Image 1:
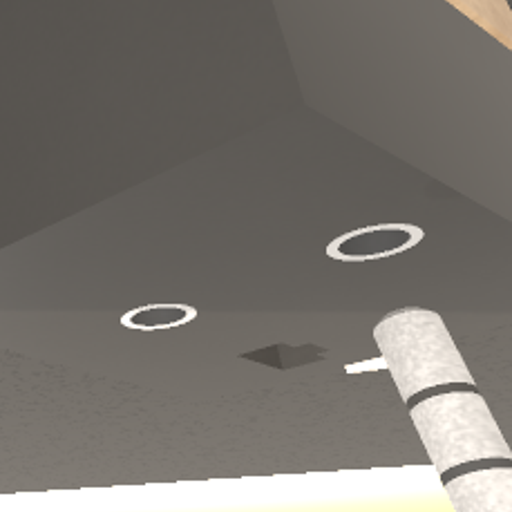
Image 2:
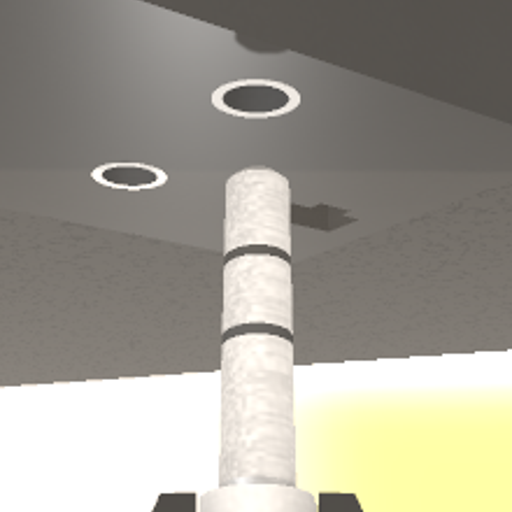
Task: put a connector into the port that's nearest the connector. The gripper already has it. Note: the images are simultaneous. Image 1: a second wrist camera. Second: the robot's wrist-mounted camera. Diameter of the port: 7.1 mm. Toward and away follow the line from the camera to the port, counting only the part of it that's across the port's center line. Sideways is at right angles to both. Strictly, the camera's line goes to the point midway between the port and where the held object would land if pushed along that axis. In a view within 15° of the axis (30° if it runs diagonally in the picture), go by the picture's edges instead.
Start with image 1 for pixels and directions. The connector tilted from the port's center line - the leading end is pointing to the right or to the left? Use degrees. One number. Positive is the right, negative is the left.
-6

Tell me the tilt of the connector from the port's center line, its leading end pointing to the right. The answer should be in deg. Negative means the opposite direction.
-6

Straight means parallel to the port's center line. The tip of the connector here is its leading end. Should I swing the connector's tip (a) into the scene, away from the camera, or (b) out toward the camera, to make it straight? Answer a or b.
b

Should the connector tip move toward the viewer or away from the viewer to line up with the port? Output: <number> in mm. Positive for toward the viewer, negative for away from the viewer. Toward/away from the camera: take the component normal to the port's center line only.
0.0

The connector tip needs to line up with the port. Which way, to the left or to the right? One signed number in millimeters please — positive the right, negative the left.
-0.3
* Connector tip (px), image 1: (402, 318)
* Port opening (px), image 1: (373, 242)
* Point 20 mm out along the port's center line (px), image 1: (435, 425)
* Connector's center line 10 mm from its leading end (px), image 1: (446, 406)
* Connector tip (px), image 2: (257, 177)
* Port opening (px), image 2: (255, 98)
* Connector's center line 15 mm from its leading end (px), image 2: (257, 321)
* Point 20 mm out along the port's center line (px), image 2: (254, 289)
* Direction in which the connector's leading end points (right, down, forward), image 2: [0.00, -0.75, 0.66]
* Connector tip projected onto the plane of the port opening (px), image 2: (257, 98)
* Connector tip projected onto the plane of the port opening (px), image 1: (376, 242)
